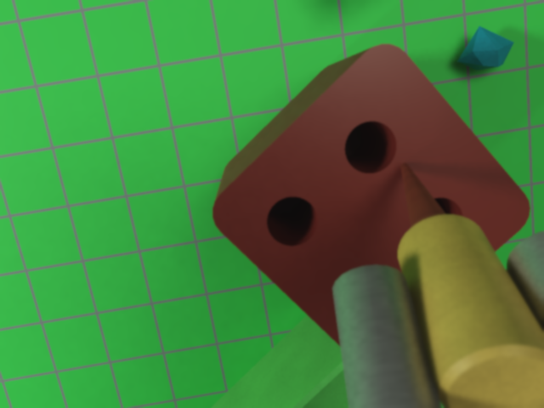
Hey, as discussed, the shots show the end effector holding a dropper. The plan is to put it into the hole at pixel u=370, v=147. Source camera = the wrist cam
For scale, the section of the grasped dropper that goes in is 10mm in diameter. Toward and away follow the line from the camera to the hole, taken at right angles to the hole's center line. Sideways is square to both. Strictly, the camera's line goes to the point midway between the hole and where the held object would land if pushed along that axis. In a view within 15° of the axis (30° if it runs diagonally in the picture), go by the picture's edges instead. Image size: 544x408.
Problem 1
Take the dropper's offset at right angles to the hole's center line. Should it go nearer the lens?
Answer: Yes

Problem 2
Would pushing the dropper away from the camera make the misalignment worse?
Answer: Yes

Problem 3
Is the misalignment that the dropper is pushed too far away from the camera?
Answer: Yes

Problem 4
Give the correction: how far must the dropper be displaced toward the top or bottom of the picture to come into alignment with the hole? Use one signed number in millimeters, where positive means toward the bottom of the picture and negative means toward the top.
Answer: -1.3 mm

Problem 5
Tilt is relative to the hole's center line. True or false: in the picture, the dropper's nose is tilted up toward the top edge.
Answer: True

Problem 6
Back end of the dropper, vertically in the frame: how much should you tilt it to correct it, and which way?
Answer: 19.1°, up
